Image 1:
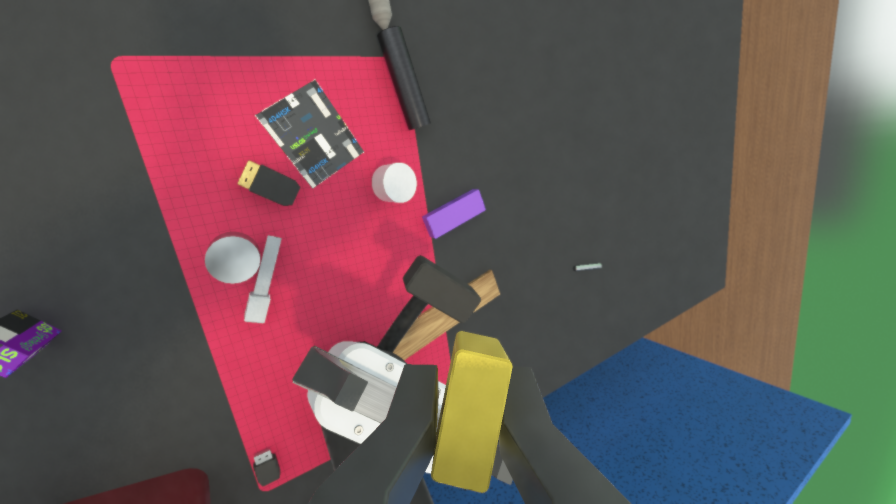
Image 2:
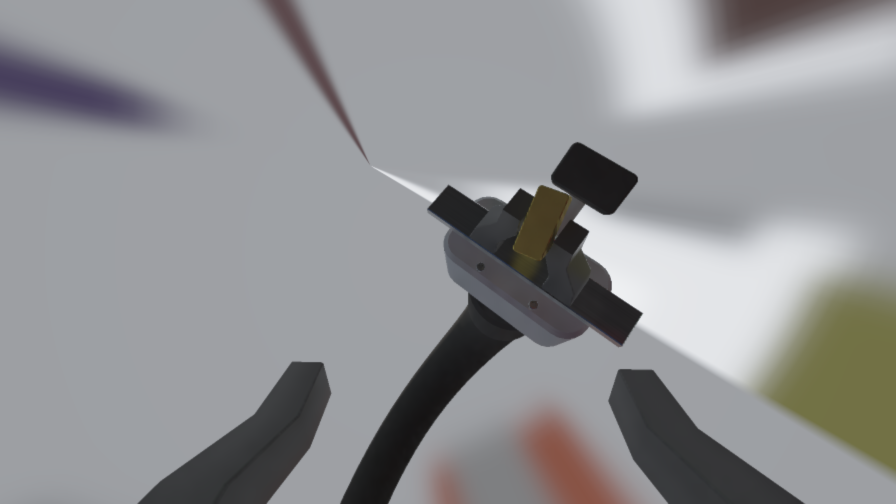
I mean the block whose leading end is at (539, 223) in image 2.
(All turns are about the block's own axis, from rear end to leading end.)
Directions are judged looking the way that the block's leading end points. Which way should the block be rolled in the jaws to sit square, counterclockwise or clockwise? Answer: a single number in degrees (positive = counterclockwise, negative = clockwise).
11
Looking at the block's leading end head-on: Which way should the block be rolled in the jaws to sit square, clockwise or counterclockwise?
clockwise
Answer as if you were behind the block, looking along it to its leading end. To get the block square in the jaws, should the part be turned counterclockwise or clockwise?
counterclockwise
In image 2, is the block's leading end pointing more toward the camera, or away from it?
toward
